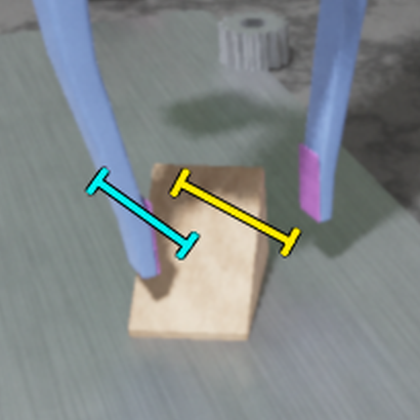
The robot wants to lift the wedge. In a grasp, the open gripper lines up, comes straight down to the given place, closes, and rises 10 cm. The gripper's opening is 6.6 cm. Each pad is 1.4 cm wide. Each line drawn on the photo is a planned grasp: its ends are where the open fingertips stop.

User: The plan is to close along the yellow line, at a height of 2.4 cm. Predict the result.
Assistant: It slips out of the fingers as they lift.
